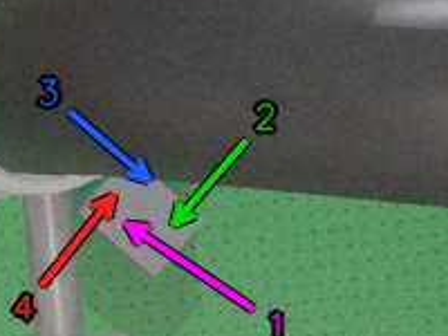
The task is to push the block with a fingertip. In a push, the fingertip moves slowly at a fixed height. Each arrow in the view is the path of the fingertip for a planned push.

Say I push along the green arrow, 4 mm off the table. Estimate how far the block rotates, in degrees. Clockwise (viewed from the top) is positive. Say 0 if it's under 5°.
40
